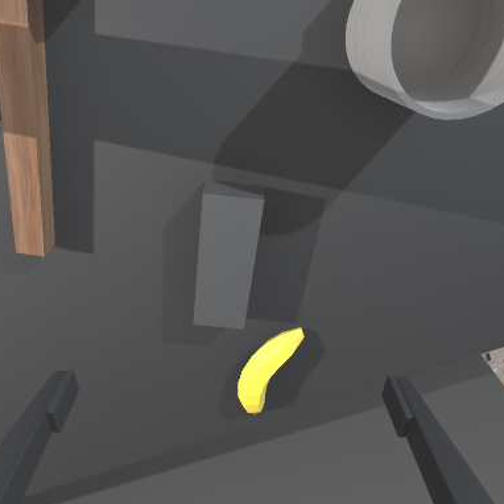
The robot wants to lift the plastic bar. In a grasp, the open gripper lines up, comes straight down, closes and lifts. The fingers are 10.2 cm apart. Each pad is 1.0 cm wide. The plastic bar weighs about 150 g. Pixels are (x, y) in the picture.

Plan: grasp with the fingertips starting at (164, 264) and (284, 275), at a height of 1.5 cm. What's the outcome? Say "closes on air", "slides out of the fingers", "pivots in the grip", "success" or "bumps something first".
success
